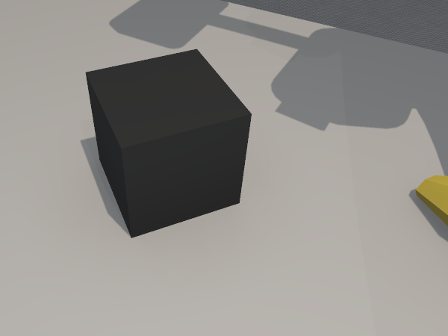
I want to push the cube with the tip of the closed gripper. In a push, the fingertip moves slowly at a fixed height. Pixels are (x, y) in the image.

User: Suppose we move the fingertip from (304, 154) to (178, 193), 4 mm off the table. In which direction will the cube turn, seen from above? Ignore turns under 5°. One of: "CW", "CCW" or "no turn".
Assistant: CW
